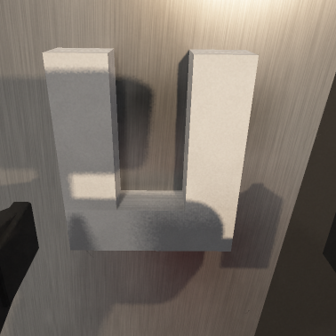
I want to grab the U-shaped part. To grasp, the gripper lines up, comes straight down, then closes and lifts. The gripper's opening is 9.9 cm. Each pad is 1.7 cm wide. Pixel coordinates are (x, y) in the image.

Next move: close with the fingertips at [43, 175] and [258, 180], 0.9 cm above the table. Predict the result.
It's held firmly, and lifts cleanly.
